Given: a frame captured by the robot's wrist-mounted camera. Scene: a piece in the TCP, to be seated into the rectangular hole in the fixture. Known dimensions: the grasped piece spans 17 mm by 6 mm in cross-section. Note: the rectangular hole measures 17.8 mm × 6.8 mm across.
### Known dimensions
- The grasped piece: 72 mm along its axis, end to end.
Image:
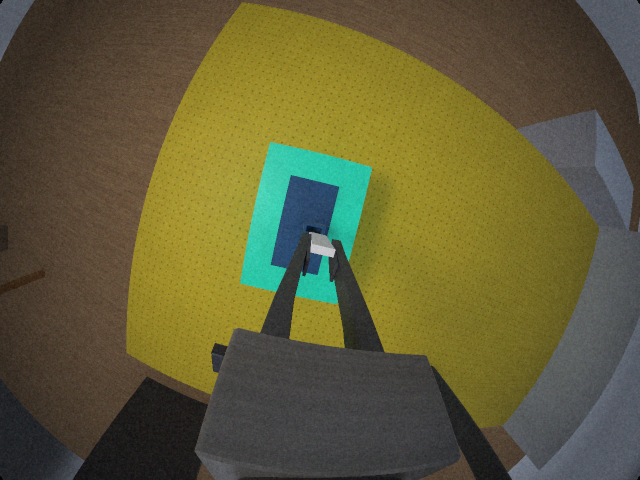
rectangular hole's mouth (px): (314, 230)
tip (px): (317, 236)
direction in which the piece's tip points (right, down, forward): [-0.07, -0.15, 0.99]
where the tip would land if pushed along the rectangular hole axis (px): (315, 231)
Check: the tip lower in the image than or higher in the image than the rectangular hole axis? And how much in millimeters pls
1.6 mm lower
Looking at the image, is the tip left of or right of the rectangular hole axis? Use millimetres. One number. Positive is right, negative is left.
+1.1
